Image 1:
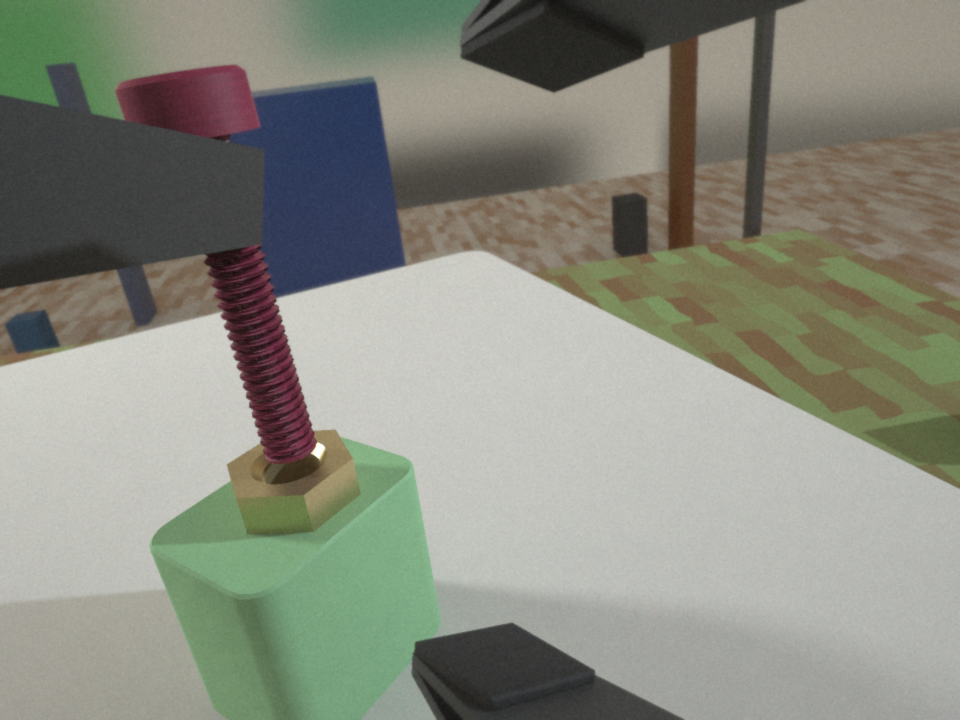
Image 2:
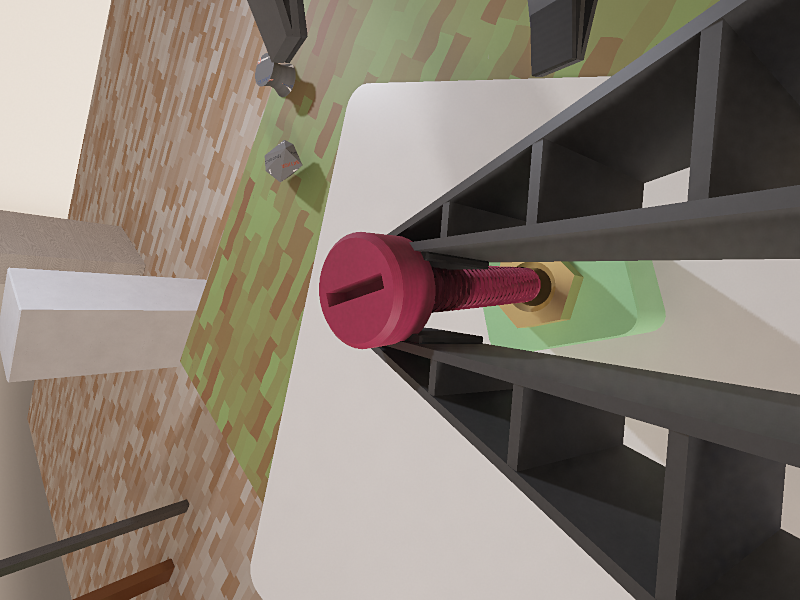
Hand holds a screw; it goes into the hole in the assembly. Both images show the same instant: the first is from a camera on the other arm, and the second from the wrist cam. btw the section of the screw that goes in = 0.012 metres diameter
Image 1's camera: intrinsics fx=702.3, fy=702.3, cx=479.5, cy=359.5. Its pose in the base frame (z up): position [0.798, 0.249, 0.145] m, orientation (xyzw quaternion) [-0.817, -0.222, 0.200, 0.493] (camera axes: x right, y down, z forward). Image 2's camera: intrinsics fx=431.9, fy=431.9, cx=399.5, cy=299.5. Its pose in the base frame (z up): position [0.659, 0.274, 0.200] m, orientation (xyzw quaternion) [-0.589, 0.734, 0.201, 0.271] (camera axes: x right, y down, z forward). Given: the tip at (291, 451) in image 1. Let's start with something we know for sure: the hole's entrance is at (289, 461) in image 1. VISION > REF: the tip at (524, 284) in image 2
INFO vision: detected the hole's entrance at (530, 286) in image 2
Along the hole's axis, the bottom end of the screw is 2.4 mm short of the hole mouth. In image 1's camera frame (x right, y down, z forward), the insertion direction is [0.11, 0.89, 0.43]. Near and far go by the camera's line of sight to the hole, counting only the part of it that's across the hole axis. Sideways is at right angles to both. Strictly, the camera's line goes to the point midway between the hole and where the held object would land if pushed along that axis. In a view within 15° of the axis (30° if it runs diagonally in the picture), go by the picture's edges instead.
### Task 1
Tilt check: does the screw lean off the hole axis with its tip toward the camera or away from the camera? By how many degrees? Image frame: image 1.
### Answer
4° toward
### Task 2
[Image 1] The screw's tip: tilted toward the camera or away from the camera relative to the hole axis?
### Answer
toward
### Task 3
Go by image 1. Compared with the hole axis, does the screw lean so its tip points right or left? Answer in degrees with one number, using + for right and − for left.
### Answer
1
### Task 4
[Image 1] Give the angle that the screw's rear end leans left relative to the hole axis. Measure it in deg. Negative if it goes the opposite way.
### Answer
1
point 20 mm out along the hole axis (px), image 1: (267, 383)
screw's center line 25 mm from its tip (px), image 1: (261, 349)
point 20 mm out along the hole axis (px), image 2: (503, 283)
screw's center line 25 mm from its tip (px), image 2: (488, 286)
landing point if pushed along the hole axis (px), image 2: (527, 285)
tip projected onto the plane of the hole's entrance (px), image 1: (294, 460)
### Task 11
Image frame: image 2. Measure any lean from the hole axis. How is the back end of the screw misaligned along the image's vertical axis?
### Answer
Tilted down
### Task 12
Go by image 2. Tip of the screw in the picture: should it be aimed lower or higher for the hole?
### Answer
lower
